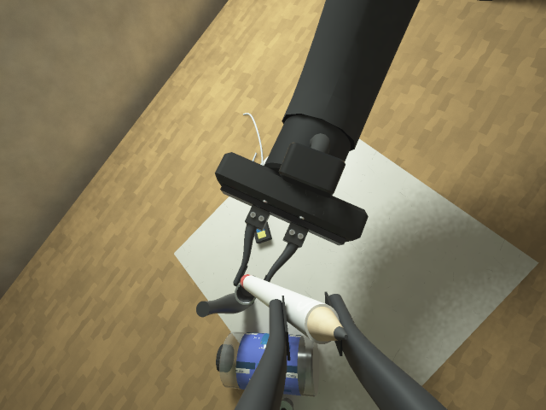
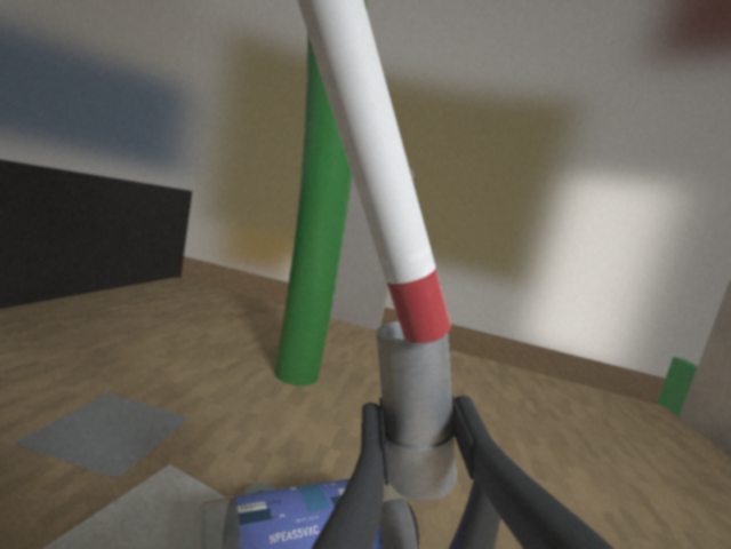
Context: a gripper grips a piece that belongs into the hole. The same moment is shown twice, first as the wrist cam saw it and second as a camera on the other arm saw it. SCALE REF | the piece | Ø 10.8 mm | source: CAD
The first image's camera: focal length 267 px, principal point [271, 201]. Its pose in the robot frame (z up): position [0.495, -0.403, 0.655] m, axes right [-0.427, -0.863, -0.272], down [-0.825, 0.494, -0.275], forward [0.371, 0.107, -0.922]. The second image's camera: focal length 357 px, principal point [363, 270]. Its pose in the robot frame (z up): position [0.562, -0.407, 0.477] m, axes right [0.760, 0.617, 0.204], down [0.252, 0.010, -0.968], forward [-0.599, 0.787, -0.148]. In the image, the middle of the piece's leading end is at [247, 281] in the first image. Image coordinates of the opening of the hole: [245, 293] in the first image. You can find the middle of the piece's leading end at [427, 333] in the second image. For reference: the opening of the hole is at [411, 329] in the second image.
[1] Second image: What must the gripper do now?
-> Tilt the piece's tail end 11° right and 10° away from the camera, pivoting on its leading end. Shift the piece 3.7 mm left and 8.1 mm away from the camera. Then push it straight in.
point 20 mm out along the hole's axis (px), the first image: [242, 298]
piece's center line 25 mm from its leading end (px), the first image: [253, 284]
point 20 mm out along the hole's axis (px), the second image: [405, 248]
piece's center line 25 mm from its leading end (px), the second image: [396, 227]
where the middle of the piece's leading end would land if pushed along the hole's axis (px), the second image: [428, 339]
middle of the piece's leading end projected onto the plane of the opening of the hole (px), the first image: [247, 281]
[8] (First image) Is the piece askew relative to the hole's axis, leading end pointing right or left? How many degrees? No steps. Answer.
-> 15° left
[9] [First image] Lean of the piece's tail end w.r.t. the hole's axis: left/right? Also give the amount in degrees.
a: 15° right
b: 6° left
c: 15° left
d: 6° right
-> a
